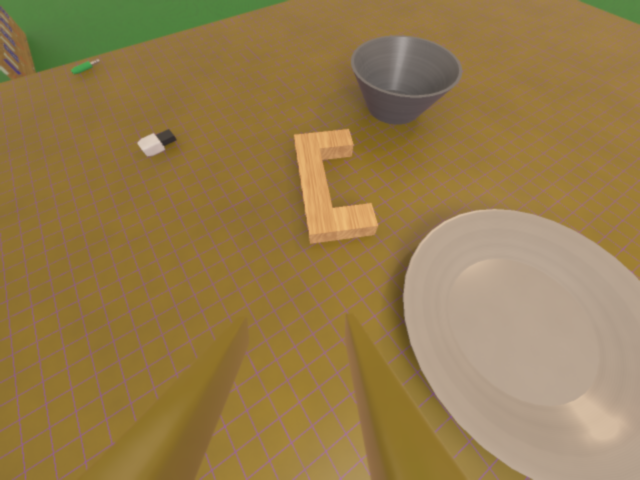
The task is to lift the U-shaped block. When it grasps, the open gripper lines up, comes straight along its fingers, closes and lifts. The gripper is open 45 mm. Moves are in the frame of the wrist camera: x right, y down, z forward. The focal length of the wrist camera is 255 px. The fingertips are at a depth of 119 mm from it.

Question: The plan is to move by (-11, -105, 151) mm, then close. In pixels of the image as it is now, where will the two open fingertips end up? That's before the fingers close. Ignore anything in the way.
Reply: (278, 180) and (320, 179)

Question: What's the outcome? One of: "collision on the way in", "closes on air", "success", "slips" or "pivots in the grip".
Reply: collision on the way in

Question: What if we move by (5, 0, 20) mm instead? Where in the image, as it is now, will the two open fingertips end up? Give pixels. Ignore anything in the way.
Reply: (268, 317) and (351, 314)

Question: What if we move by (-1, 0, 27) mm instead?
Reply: (260, 313) and (338, 311)

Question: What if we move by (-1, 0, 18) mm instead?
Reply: (256, 317) and (340, 315)

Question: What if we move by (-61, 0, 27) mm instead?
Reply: (154, 313) and (234, 311)

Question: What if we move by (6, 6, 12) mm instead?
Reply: (266, 332) and (353, 330)

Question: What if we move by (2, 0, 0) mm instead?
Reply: (253, 329) and (349, 327)
